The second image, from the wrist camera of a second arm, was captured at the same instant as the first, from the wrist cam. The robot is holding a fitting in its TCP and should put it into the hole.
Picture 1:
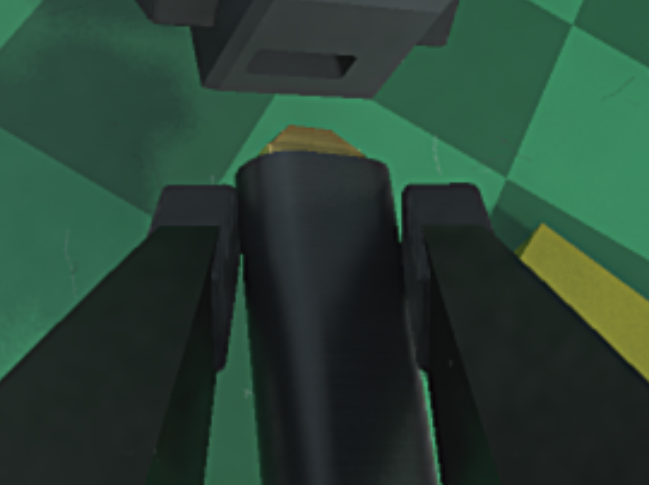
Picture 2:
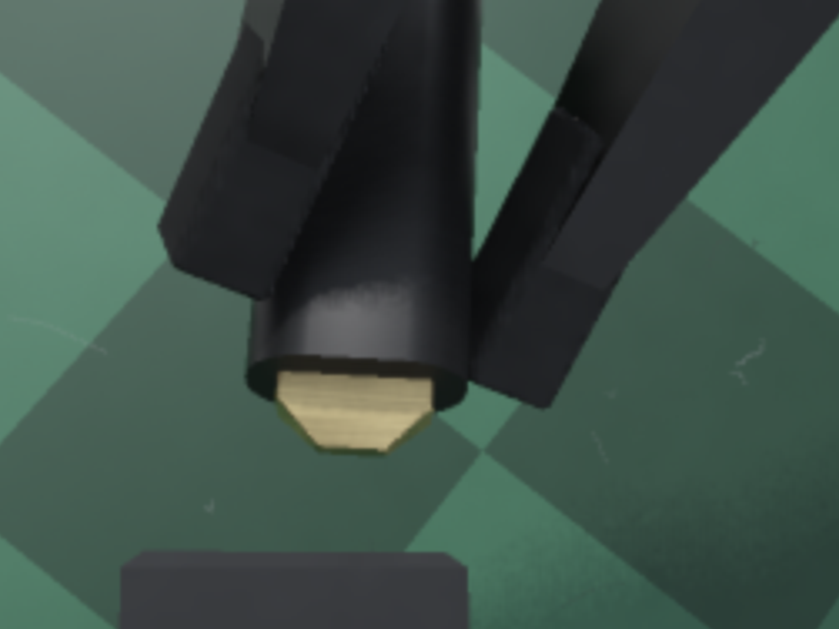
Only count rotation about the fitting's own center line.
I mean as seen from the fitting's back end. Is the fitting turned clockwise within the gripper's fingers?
Yes
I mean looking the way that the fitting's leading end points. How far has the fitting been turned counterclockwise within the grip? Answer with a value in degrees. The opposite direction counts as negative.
-27.0
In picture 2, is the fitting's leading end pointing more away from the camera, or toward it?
Toward
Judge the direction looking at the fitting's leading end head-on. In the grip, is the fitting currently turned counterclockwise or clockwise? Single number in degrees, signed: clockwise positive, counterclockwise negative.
-27.0
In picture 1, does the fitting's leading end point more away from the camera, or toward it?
Away
